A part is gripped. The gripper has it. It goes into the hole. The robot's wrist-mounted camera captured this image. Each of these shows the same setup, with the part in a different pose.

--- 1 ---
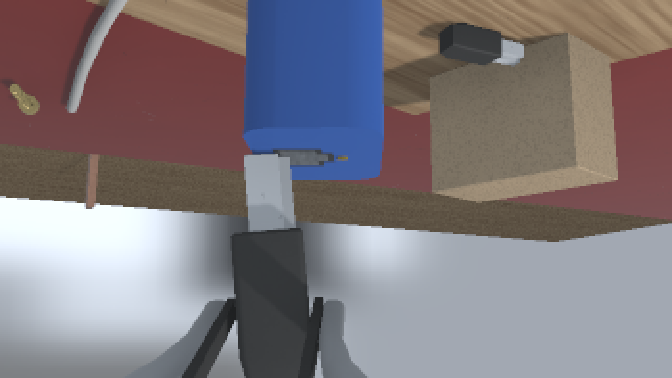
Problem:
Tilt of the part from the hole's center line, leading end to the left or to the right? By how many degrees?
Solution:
6 degrees left
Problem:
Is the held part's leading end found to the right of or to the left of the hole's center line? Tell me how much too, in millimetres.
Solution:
7.6 mm left
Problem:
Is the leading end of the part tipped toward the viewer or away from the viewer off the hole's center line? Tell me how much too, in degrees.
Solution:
1 degree toward
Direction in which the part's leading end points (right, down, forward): [-0.10, -0.98, 0.17]

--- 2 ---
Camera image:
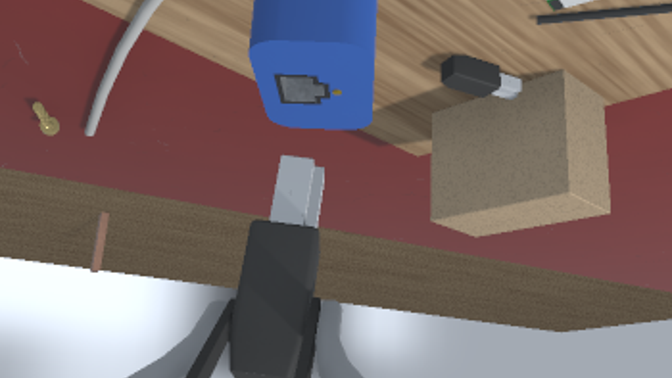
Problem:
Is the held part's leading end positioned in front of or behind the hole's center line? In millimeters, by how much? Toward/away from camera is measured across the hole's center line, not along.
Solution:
3.3 mm in front
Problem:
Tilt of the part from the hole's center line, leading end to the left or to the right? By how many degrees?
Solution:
5 degrees right
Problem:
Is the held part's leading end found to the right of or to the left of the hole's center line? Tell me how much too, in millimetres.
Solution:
1.3 mm right
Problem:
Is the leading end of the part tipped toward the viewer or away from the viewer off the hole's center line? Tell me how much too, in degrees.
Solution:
5 degrees away
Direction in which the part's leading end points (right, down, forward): [0.12, -0.91, 0.40]

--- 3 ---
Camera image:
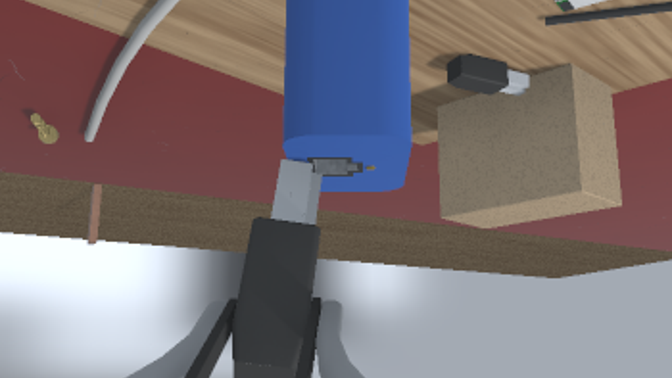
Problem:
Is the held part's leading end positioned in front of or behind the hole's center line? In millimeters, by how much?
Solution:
0.5 mm in front
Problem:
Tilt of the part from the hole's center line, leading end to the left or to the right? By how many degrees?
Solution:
6 degrees right
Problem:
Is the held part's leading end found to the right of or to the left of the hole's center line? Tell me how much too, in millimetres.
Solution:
7.5 mm left
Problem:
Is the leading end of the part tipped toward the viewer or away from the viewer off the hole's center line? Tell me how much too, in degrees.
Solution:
17 degrees away
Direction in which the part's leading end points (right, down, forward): [0.09, -0.85, 0.52]

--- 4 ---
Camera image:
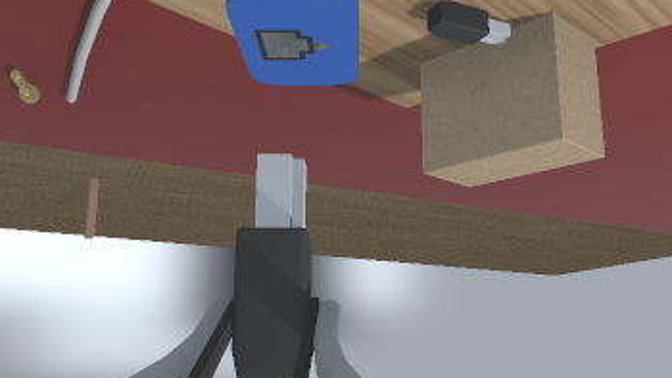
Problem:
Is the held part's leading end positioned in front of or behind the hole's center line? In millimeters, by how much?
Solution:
0.0 mm
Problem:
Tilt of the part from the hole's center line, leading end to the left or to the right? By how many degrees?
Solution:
0 degrees
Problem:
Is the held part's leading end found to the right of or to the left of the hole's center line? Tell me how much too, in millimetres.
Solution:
0.0 mm
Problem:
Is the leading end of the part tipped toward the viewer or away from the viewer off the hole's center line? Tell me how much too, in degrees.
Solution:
0 degrees
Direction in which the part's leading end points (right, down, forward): [0.00, -0.97, 0.25]

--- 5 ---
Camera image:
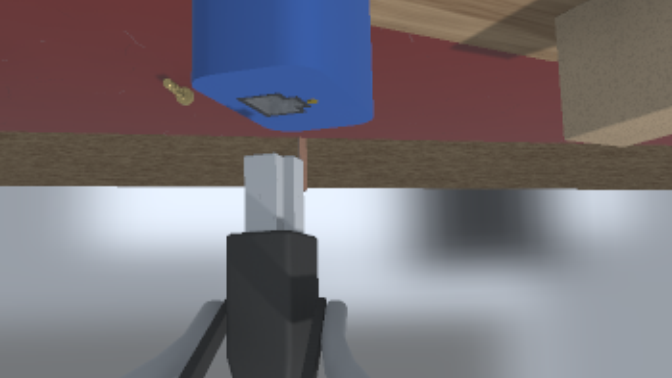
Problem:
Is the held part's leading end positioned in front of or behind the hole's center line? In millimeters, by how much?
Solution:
0.1 mm in front
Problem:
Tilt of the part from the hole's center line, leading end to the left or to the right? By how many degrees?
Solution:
0 degrees
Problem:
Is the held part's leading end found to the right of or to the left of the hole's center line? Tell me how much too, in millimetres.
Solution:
0.2 mm left
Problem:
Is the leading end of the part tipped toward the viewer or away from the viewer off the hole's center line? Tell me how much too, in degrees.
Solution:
0 degrees
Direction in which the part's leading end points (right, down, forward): [-0.03, -0.99, 0.16]

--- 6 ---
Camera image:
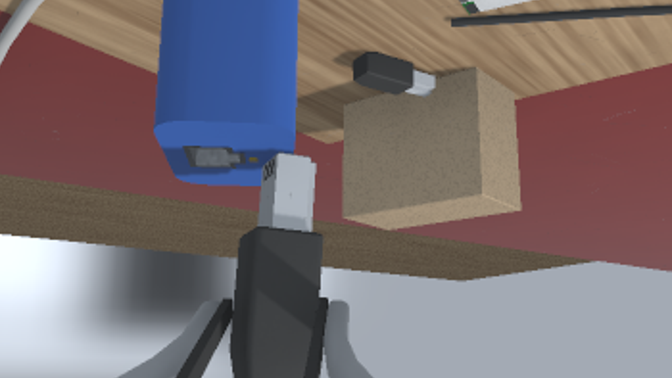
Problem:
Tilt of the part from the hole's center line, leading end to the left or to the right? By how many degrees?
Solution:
3 degrees right
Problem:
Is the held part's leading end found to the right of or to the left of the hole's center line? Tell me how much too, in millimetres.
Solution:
14.9 mm right
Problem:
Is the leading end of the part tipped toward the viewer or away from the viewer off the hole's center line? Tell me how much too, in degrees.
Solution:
2 degrees toward
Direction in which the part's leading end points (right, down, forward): [0.05, -0.97, 0.23]

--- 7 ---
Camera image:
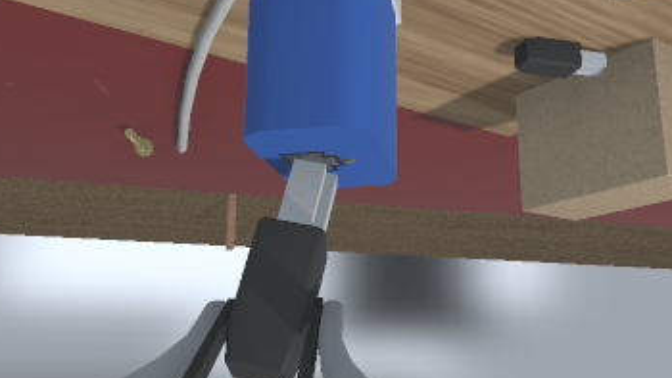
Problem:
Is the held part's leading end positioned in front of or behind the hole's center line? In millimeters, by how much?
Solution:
1.8 mm behind
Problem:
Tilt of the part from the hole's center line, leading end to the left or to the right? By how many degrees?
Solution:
12 degrees right
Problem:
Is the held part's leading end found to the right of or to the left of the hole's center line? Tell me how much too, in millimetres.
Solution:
0.4 mm right
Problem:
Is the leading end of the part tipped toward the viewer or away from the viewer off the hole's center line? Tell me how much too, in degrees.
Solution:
14 degrees away
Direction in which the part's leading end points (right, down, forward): [0.19, -0.86, 0.48]

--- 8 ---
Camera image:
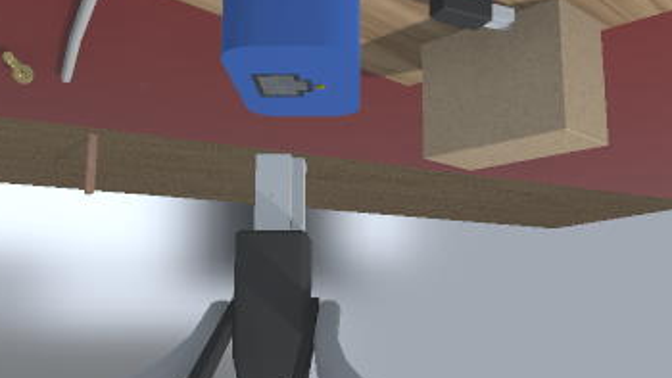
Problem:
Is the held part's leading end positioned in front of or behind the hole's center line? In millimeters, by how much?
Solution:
0.1 mm in front
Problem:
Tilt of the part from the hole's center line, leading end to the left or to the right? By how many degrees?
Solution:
0 degrees
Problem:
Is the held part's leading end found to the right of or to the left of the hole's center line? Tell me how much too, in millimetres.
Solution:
0.0 mm
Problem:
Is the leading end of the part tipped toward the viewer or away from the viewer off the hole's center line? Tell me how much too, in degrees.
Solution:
0 degrees
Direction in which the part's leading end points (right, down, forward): [0.00, -0.98, 0.18]
